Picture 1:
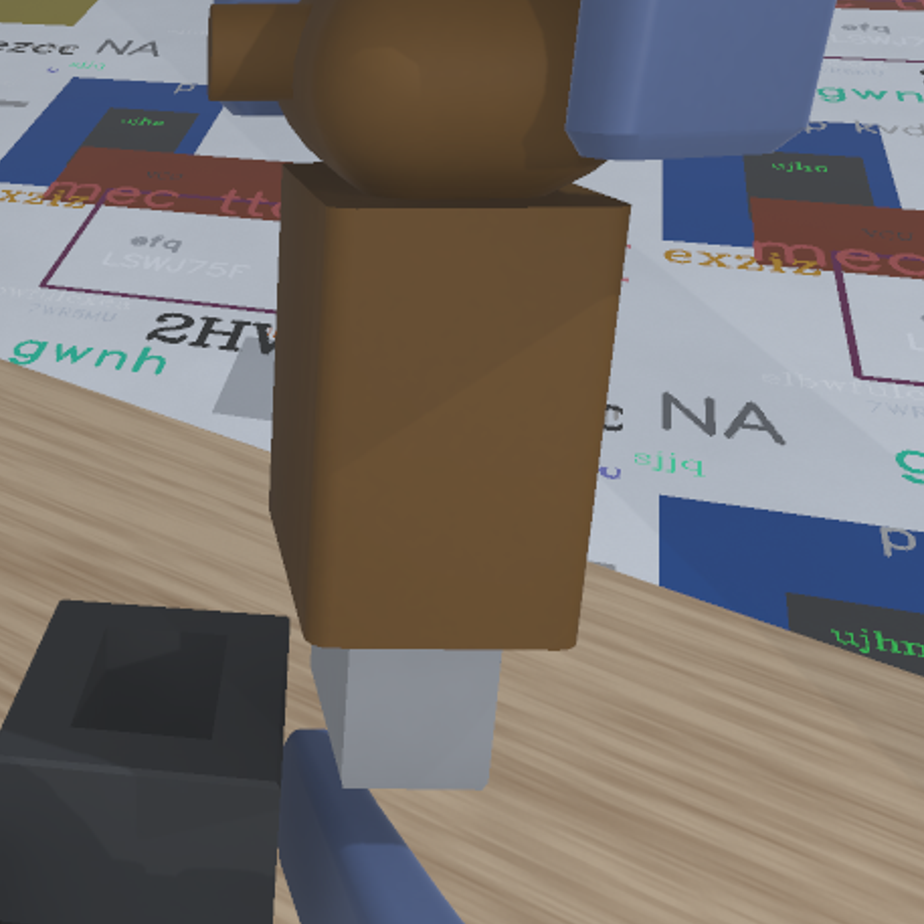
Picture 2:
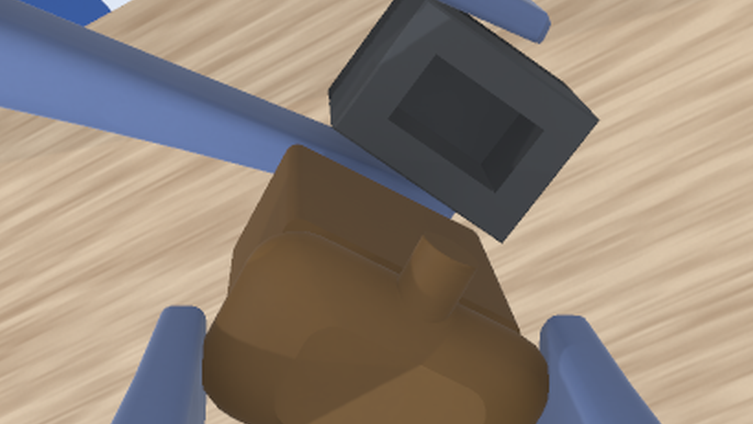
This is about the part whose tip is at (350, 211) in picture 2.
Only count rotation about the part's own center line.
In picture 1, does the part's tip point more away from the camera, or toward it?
Away
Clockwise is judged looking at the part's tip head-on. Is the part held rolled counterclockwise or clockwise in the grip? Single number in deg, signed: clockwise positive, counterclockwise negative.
-26
